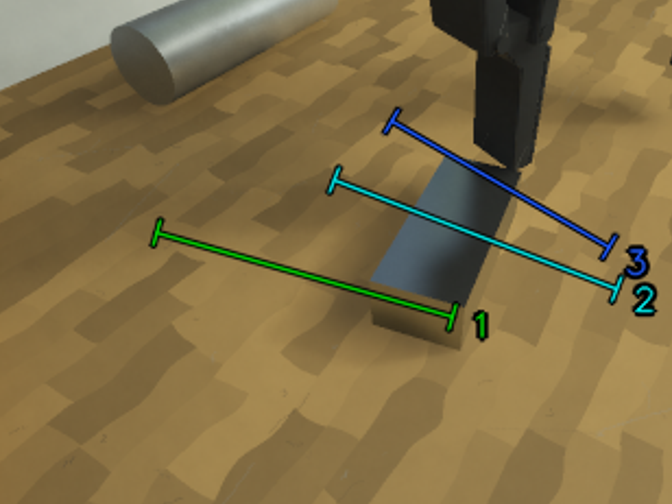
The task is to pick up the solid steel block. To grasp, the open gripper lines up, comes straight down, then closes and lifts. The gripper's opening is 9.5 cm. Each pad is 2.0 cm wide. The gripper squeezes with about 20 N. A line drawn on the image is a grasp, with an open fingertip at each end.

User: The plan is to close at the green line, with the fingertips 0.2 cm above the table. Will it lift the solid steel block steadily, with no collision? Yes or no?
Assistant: No
